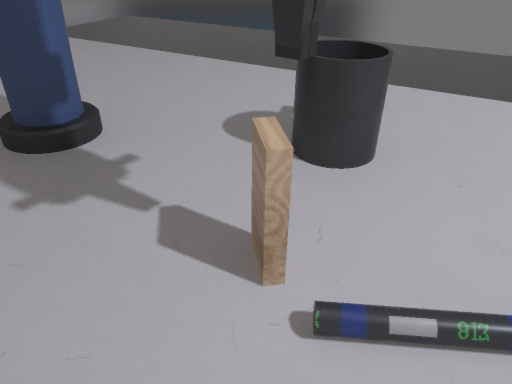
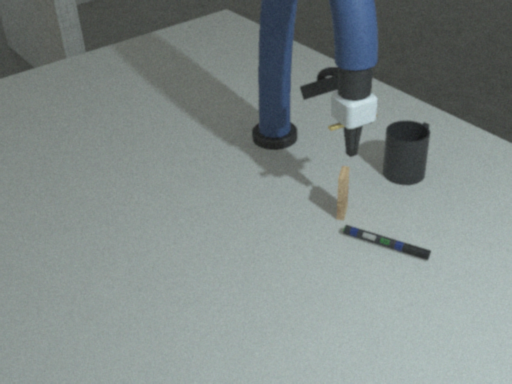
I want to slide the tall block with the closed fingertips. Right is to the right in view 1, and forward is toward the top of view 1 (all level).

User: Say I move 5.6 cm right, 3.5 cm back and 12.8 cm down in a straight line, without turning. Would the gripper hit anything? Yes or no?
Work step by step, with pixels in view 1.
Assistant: Path of the gripper's tip: (295, 55) to (389, 314)
Height above the table: 11.8 cm to -1.0 cm
After 12.1 cm, the body of the gripper hits the tall block at (252, 117).
Answer: Yes
